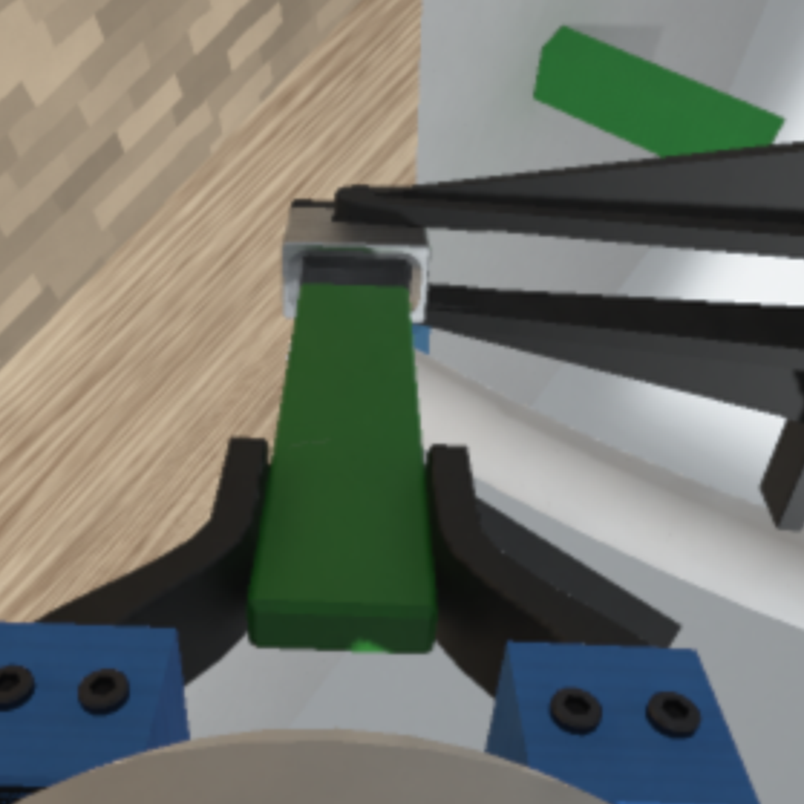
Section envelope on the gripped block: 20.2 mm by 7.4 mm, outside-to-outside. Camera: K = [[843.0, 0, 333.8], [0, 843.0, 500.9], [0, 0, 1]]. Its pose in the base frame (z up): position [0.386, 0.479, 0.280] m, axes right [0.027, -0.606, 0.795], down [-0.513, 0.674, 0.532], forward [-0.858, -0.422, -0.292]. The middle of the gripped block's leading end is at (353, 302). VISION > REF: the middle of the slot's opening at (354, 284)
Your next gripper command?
It's lined up and straight, so slide it straight in.

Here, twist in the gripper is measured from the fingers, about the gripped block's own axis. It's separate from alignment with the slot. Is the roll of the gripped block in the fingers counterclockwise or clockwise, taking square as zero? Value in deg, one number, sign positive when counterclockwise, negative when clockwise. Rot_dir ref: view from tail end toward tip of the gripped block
0

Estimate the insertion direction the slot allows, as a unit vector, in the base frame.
[-0.37, -0.76, -0.53]

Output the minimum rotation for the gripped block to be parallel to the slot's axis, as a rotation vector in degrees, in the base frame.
[0, 0, 0]

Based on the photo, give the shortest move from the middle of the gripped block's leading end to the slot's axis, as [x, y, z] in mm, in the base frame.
[0.0, 0.0, 0.0]
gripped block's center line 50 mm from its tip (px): (348, 451)
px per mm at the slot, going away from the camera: 4.9
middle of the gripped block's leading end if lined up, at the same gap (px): (353, 302)
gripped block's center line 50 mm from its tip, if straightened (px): (348, 451)
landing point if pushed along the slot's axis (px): (354, 284)
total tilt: 0°
